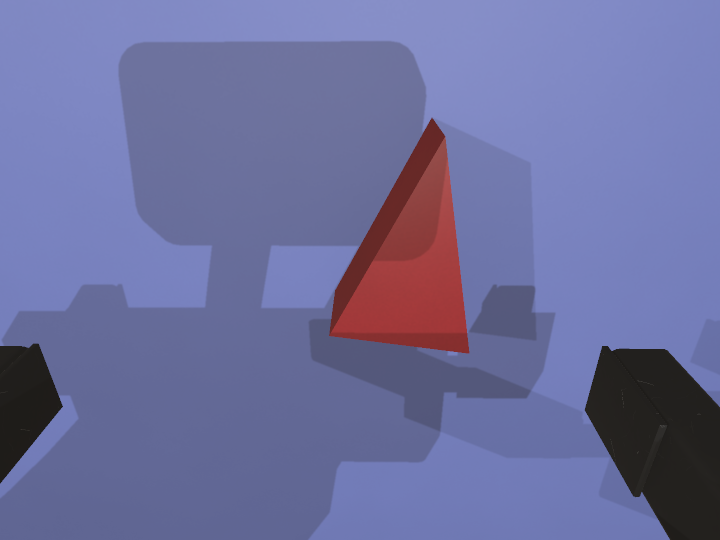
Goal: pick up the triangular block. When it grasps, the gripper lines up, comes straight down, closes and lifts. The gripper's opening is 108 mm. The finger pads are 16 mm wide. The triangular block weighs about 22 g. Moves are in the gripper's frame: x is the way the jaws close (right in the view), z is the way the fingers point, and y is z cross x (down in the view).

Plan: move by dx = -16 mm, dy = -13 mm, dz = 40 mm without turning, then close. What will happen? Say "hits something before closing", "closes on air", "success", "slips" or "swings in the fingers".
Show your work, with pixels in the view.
Open fingertips: [68, 240] and [477, 240]
Their height above the table: 13 mm
Way in: clear.
The fingers overlap it by 12 mm from their tips.
Width at the pads: 24 mm
Once gripped, the pads press on it about 20° from head-on.
Weight: about 22 g
Center of mass: [409, 263], 7 mm horizontally from the middle of where it's gripped
The pads can hold that.
Answer: success
